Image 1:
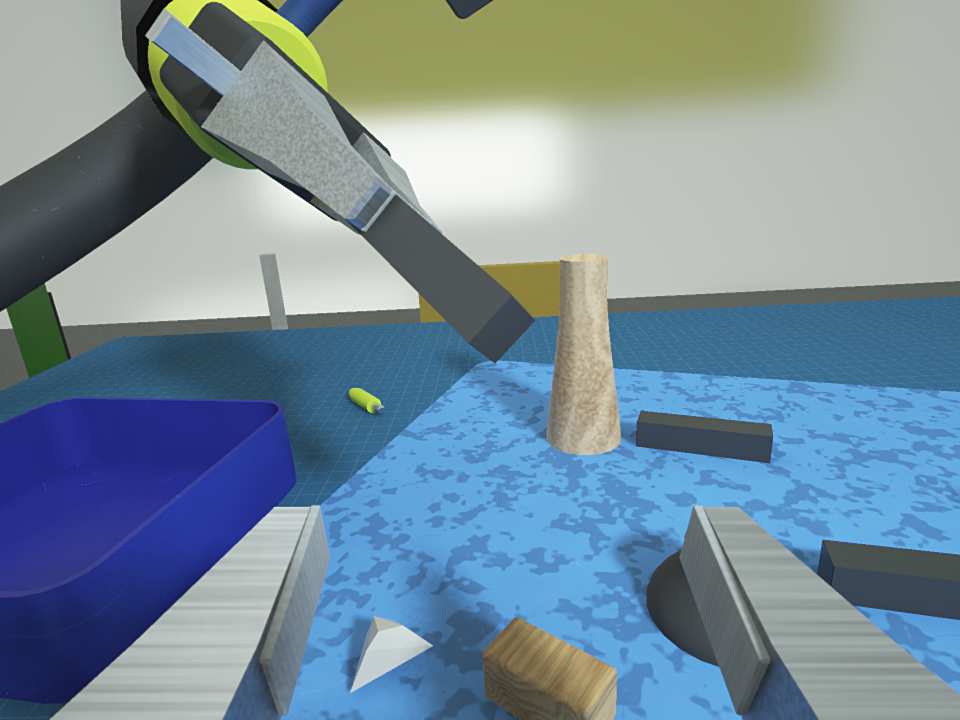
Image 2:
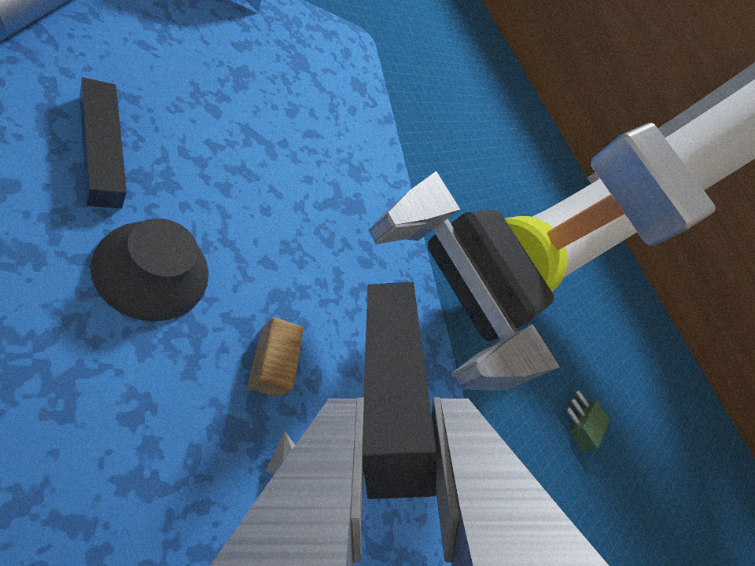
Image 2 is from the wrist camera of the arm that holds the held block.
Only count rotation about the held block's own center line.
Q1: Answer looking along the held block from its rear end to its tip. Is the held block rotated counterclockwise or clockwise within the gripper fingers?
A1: Counterclockwise

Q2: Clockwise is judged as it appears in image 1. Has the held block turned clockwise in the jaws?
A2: Yes
